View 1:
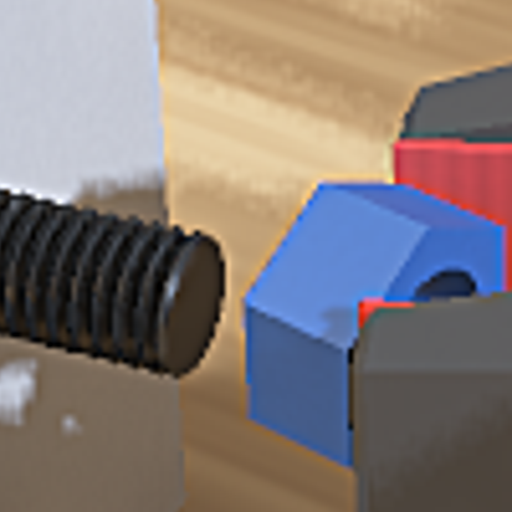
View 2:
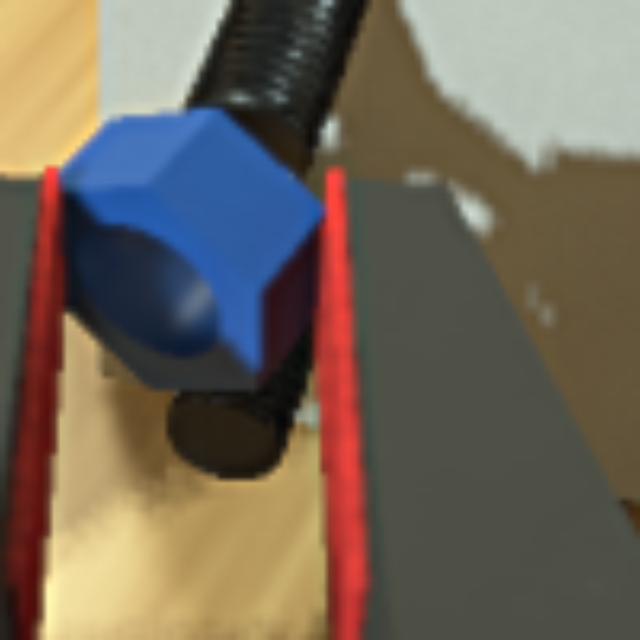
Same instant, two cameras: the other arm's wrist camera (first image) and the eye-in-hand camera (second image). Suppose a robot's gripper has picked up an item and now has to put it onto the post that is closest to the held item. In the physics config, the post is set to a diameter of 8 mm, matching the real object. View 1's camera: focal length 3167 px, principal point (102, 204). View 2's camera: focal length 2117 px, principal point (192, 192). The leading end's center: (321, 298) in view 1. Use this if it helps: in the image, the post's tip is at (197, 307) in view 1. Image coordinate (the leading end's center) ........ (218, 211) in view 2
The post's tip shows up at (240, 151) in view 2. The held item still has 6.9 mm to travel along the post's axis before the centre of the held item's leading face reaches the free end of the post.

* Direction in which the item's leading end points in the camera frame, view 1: [-0.74, -0.35, 0.57]
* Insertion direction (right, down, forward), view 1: [-0.89, -0.20, 0.40]
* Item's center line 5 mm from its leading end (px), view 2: (167, 270)
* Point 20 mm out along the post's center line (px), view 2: (133, 418)
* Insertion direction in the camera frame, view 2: [0.28, -0.66, 0.70]
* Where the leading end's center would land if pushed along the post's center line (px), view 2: (252, 126)
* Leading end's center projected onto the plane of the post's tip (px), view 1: (199, 270)
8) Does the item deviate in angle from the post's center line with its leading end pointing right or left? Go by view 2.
Right
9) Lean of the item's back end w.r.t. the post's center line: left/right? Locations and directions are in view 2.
Left
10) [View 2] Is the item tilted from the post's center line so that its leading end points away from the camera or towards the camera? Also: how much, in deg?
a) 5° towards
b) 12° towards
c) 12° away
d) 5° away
a
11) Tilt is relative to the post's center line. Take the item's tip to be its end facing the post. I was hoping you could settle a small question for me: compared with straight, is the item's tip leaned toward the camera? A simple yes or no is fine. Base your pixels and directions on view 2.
Yes
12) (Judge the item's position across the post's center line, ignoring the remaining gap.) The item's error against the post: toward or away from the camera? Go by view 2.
Toward
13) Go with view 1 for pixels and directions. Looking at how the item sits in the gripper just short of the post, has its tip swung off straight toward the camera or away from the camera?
Its tip has swung 12° away from the camera.
